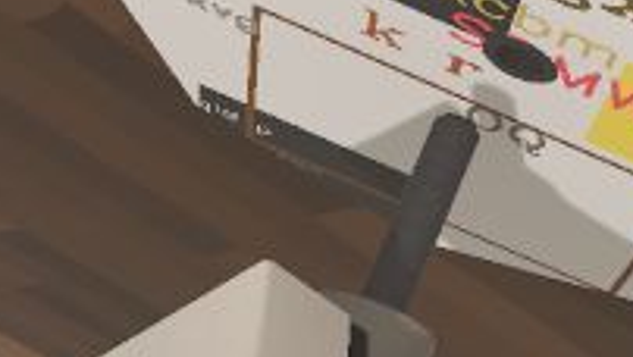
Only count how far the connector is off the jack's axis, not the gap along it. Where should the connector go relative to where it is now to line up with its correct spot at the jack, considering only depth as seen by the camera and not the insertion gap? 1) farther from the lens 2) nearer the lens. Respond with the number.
2
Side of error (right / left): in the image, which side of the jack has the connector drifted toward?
Left
